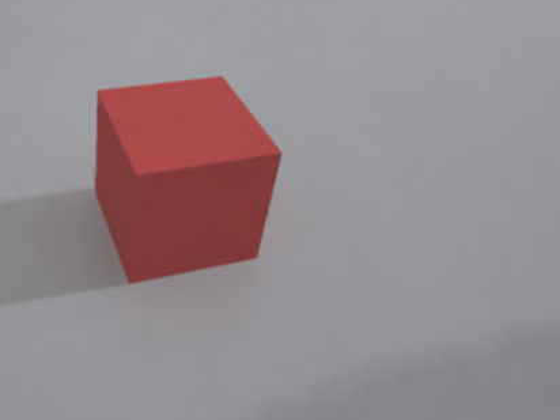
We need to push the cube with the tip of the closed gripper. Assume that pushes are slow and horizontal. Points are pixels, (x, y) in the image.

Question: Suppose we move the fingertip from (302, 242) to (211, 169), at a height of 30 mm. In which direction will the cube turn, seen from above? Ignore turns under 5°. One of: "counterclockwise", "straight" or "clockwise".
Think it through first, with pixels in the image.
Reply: In the image, it goes mostly left.
The center of mass is at (177, 175). Projected to the push's height, it's at (181, 144).
The push's line passes through the center of mass.
Pushing left, through the center of mass, slides it with almost no turn.
Answer: straight
